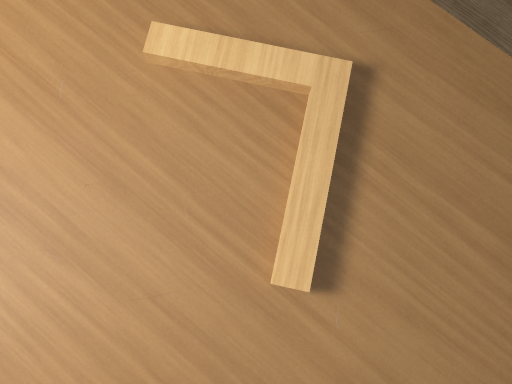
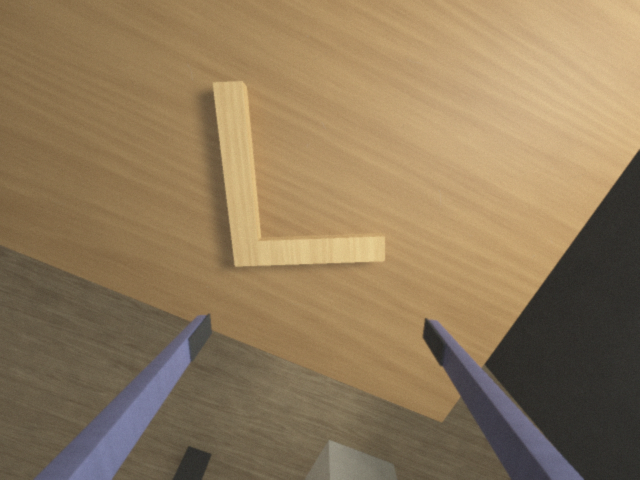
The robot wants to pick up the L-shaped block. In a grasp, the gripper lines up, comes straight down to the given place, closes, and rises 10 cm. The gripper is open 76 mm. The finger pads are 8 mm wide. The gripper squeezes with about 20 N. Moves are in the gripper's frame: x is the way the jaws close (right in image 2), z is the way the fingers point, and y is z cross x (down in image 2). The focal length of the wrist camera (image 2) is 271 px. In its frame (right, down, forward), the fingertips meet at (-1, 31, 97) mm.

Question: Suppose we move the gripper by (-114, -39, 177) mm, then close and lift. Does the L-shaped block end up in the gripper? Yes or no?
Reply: No
